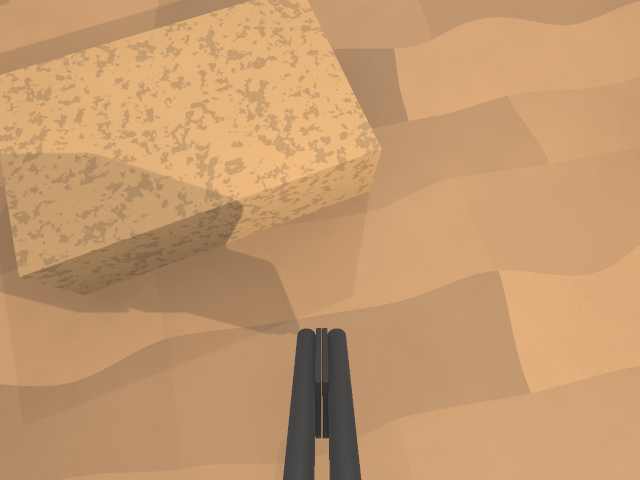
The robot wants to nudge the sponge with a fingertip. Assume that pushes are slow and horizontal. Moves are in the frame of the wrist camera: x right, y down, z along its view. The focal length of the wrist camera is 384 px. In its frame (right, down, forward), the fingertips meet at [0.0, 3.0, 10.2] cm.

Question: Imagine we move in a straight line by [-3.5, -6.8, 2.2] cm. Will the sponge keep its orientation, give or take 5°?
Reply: No

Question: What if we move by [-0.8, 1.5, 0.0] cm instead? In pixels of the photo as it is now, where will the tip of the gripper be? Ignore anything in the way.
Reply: [290, 411]

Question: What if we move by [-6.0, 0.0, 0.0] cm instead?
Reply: [93, 353]
